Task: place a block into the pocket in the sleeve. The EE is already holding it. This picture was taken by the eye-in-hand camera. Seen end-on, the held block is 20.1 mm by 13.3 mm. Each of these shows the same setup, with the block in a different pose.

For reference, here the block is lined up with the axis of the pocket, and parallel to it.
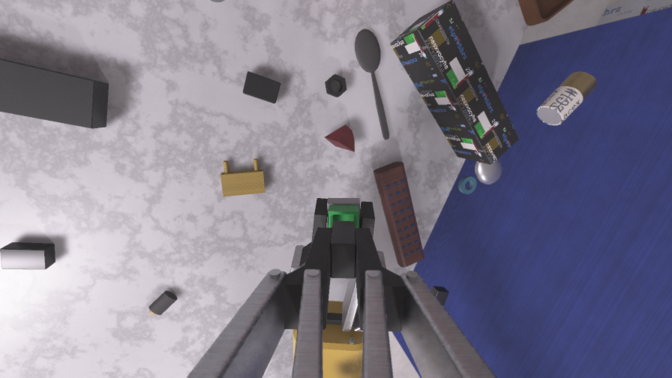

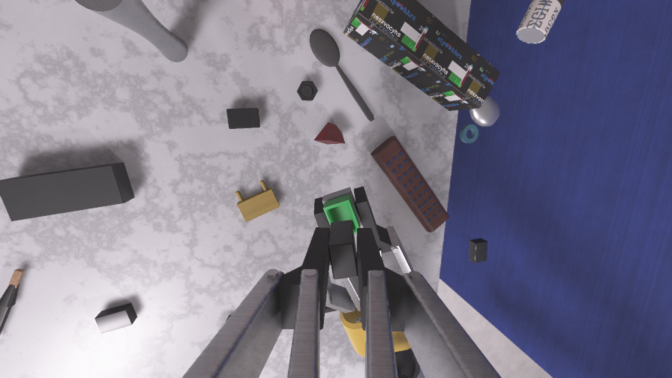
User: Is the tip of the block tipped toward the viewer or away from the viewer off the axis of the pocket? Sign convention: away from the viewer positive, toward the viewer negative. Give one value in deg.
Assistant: 3

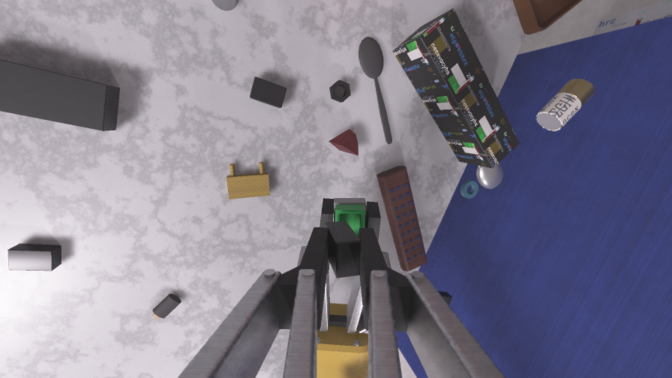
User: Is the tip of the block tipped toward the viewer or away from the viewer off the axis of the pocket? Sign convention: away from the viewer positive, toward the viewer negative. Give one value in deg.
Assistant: 1

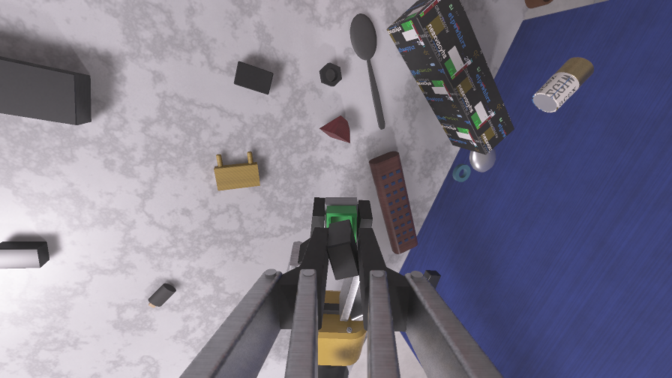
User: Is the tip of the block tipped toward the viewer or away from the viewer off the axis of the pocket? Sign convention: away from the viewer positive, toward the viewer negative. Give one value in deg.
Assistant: 5

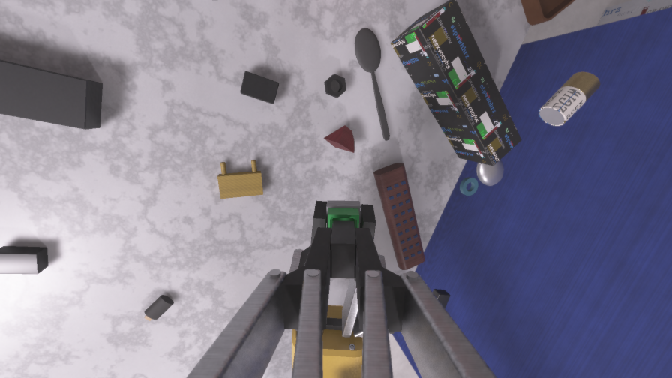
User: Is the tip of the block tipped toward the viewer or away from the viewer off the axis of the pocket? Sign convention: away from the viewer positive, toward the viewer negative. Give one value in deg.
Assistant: 0

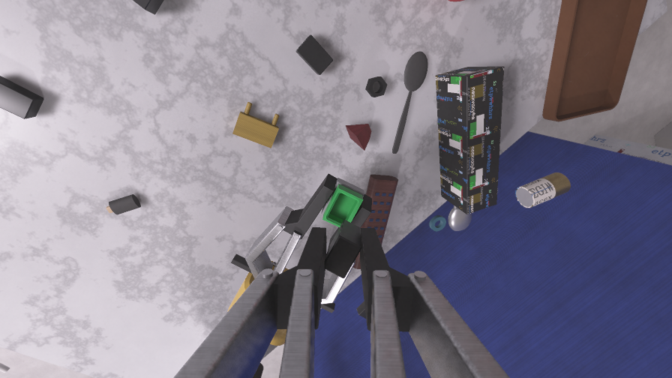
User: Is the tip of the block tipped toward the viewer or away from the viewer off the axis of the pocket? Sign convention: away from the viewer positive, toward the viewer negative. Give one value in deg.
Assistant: 6
